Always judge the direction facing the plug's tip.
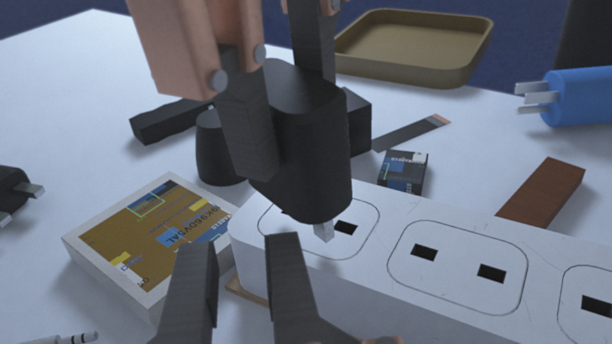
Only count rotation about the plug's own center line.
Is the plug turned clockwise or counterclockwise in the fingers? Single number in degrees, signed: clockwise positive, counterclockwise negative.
-21
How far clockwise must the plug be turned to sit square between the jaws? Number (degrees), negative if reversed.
21
